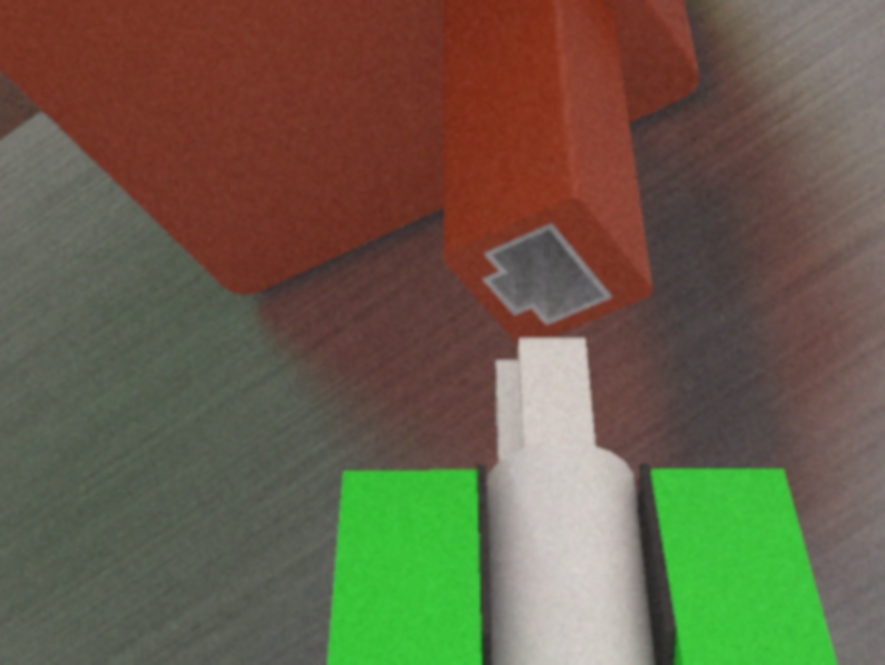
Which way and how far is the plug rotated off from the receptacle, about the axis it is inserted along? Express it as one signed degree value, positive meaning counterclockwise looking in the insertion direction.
-32°
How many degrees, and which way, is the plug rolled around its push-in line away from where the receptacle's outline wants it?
32° clockwise.
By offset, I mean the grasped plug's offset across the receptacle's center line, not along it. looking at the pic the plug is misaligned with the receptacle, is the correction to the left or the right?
to the right
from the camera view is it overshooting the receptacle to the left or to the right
to the left
